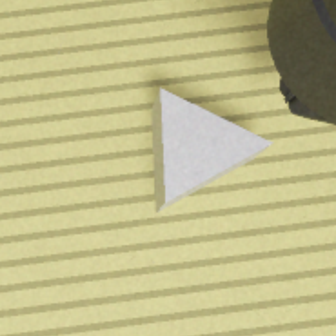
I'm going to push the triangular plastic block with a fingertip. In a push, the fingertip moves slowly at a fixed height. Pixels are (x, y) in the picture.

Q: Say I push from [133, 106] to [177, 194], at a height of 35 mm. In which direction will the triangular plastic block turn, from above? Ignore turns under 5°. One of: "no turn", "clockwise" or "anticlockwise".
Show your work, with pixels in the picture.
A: In the picture, it goes mostly down.
The center of mass is at [192, 152]. Projected to the push's height, it's at [198, 145].
The push's line passes left of the center of mass.
Pushing down, left of the center of mass, turns it counterclockwise.
Answer: anticlockwise
